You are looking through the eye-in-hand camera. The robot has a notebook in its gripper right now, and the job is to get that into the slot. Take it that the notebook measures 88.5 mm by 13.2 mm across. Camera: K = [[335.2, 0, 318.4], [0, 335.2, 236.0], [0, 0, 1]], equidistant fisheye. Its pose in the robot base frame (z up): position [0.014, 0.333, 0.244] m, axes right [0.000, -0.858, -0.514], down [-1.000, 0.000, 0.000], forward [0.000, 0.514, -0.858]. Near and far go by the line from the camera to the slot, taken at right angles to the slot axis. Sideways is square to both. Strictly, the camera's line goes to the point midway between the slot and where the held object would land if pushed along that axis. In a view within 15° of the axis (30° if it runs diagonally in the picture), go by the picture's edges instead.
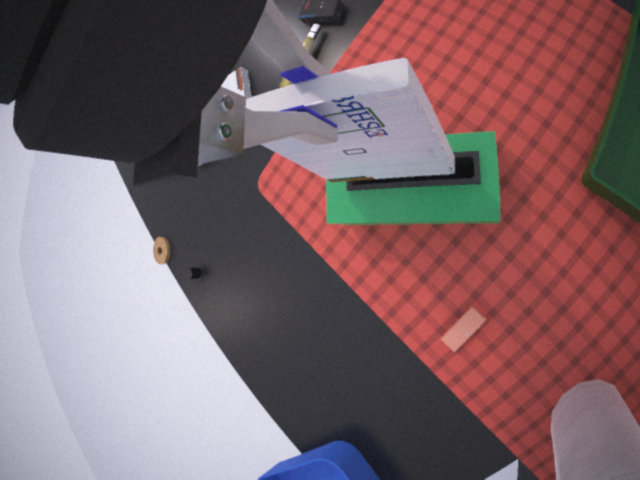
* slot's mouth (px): (409,170)
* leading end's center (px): (388,168)
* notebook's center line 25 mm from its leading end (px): (375,155)
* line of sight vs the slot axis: 19 deg
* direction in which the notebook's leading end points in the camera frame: [0.51, 0.13, 0.85]
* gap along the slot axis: 12 mm
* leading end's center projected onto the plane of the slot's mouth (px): (394,171)
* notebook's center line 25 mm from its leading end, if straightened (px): (375,161)
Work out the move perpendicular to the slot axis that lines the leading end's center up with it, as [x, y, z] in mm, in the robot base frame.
[-0.2, -10.9, 0.0]
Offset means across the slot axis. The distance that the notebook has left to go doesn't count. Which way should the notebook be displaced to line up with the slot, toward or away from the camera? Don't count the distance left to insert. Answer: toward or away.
toward
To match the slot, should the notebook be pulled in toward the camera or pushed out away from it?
Pulled in
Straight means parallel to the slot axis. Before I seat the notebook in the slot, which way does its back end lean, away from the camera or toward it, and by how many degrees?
Away from the camera, by 4 degrees.
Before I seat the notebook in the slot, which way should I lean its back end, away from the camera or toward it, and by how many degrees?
Toward the camera, by 4 degrees.
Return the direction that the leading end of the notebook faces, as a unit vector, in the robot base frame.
[-0.13, 0.00, -0.99]
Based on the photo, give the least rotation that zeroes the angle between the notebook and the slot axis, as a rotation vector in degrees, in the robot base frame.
[0, -7, 0]
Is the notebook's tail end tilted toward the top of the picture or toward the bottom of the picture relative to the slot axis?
up
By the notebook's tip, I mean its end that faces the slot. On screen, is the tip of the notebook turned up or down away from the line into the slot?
down
